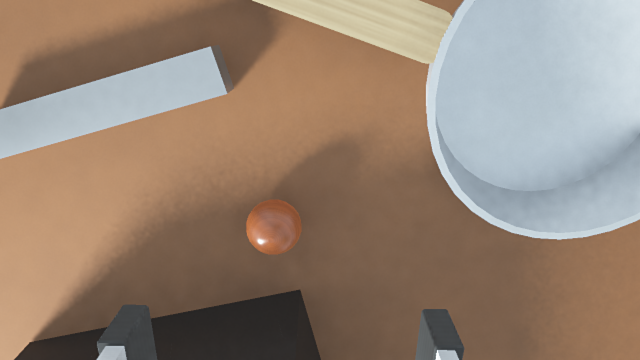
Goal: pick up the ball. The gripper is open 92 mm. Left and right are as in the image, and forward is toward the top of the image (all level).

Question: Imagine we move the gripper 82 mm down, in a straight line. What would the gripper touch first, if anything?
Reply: Nothing
